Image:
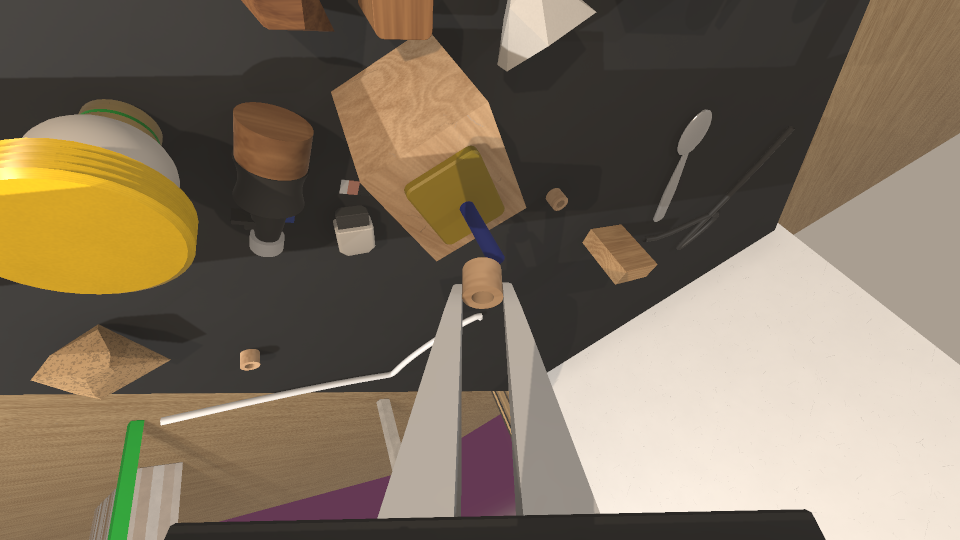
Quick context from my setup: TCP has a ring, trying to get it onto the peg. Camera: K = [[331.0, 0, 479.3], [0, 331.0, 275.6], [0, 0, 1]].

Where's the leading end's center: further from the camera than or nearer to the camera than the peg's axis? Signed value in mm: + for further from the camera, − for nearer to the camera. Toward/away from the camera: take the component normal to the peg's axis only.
-5
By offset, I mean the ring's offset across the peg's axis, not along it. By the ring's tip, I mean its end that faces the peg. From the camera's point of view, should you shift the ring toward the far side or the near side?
The far side
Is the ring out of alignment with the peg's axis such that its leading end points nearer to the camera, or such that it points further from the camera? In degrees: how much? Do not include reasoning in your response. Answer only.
Further, 10°
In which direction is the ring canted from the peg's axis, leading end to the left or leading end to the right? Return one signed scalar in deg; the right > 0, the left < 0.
20
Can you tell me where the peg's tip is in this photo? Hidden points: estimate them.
(496,260)
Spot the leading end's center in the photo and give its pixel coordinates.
(481,269)
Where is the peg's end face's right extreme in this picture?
(504,256)
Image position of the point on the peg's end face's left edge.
(489,264)
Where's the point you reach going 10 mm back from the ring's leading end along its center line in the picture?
(482,292)
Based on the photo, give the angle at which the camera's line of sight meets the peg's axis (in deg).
57°
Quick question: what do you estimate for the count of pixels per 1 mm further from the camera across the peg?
1.5
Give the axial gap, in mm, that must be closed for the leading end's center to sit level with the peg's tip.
3 mm
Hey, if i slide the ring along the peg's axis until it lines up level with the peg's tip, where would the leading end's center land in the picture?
(478,262)
